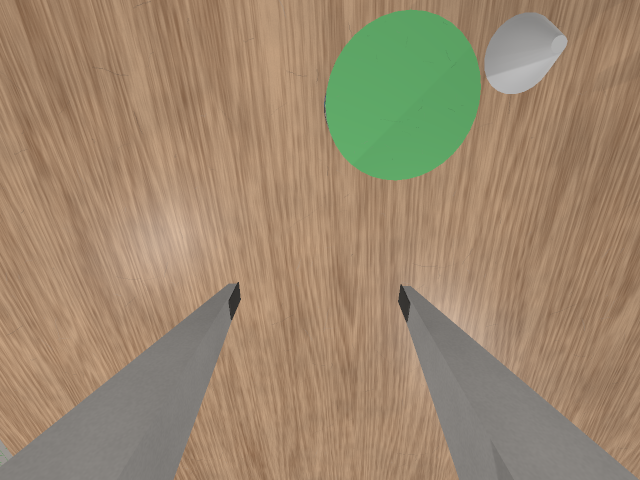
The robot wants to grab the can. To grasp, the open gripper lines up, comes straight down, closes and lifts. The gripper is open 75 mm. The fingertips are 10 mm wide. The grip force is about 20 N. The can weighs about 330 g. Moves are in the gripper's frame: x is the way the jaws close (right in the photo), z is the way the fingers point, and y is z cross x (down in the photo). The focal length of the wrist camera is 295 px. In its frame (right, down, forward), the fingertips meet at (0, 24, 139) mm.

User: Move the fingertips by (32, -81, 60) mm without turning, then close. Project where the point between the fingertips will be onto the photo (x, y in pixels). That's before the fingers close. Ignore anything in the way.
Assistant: (380, 106)

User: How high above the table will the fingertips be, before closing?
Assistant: 85 mm

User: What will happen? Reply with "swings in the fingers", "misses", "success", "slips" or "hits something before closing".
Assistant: success
